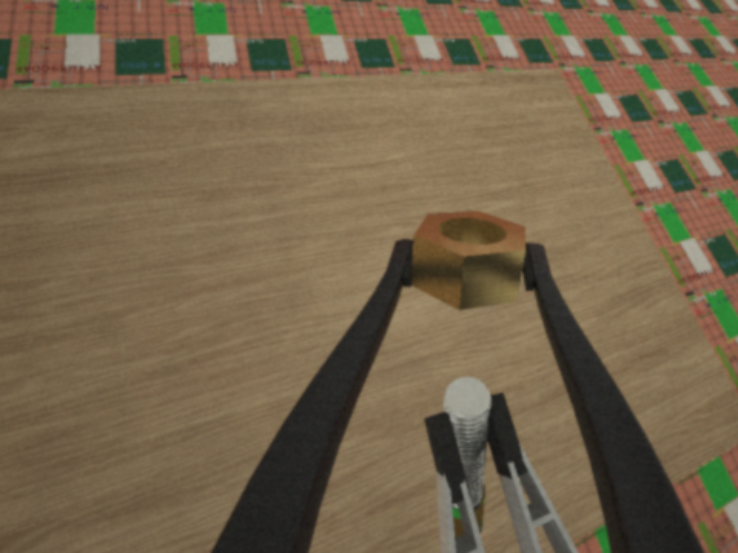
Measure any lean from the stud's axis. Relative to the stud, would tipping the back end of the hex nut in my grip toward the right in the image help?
No
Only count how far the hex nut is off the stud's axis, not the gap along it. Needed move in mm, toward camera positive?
-5 mm
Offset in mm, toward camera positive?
5 mm
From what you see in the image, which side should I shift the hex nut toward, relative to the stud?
The right
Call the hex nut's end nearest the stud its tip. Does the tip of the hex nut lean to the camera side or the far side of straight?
It leans to the camera side, by 11°.
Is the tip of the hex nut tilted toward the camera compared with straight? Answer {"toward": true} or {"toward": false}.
{"toward": true}
